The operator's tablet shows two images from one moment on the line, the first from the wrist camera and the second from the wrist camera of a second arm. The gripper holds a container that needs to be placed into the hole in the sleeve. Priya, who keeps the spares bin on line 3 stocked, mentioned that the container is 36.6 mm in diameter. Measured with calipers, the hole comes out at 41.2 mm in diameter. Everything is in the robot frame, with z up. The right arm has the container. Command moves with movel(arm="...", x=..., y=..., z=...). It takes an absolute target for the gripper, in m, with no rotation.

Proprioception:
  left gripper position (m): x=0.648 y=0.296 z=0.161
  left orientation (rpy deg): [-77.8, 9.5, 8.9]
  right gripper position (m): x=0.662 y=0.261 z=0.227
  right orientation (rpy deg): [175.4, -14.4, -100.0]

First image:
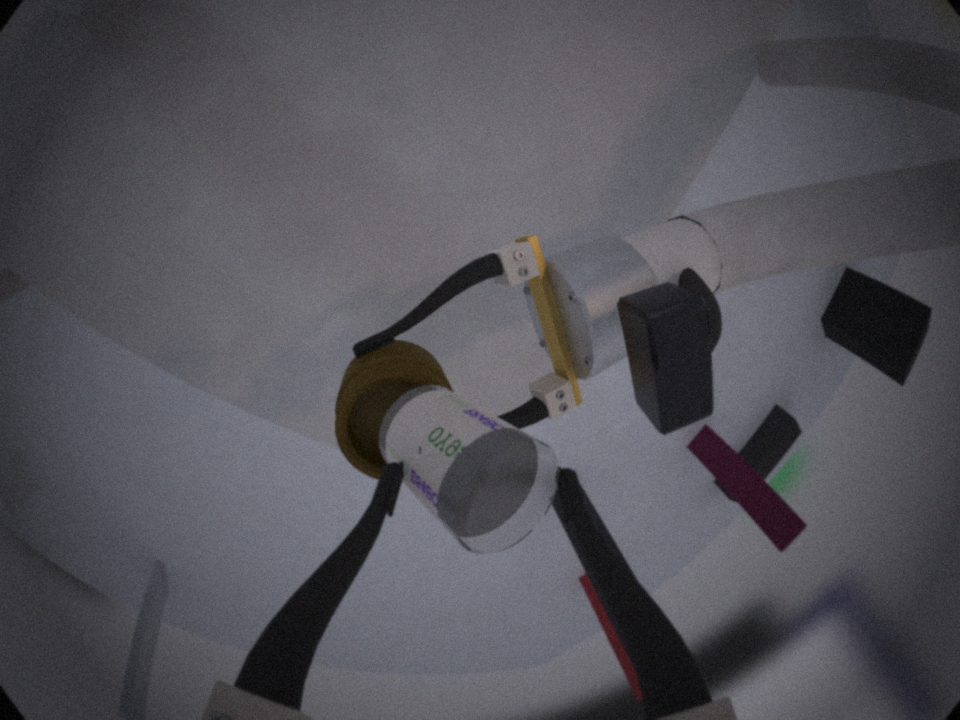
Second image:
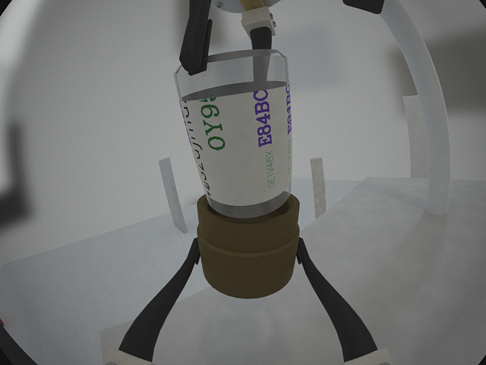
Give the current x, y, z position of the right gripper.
x=0.662 y=0.261 z=0.227
